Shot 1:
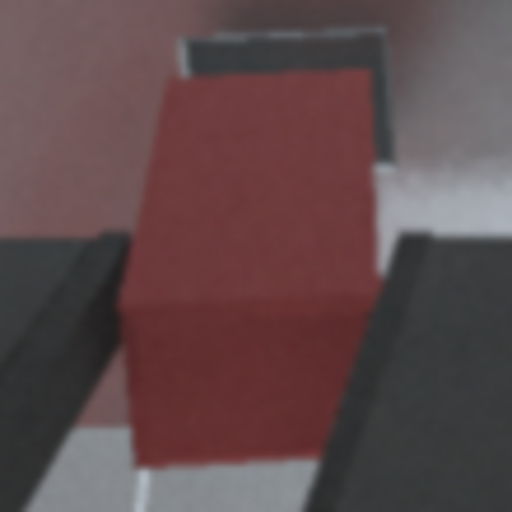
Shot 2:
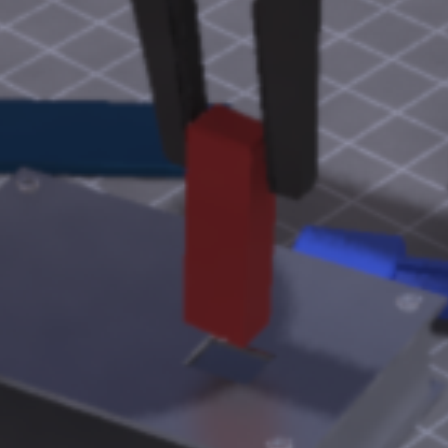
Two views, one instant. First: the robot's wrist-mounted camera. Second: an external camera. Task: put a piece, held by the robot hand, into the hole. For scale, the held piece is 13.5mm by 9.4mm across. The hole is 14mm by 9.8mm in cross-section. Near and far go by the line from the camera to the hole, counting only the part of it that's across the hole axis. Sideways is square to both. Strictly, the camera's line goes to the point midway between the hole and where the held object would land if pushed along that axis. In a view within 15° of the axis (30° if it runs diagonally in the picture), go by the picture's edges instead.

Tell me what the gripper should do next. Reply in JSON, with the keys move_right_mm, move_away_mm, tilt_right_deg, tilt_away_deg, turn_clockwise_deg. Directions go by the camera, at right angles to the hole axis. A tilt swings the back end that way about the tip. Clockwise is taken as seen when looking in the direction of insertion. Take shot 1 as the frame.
{"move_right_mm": 0.1, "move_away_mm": 0.0, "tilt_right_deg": -6, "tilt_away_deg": 3, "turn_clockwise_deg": -2}
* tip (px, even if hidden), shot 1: (272, 136)
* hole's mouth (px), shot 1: (288, 104)
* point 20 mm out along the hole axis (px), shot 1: (250, 192)
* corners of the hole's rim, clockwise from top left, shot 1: (183, 42), (381, 33), (392, 166), (197, 174)
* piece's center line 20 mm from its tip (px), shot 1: (266, 229)
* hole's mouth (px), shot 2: (229, 359)
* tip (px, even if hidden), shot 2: (226, 325)
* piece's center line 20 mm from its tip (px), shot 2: (229, 242)
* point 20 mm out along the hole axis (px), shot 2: (222, 274)
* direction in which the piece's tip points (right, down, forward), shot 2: [-0.06, 0.66, 0.75]
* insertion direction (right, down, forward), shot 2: [0.04, 0.70, 0.71]
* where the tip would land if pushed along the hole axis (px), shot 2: (229, 359)
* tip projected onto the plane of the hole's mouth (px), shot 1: (287, 103)

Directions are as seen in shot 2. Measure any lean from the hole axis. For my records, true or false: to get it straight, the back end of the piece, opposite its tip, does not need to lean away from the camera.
False

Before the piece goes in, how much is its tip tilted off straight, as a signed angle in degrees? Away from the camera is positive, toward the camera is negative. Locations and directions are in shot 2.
+3°
